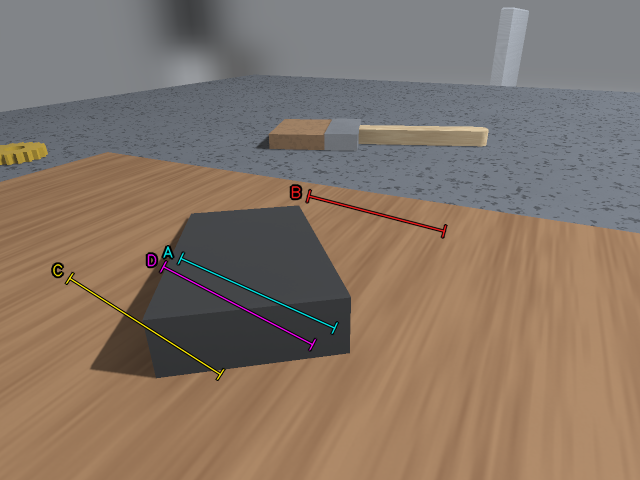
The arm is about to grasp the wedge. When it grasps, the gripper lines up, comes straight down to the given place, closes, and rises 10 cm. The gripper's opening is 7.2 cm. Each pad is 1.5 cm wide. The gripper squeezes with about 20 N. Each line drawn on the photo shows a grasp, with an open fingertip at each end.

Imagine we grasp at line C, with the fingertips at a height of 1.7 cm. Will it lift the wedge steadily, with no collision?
No.
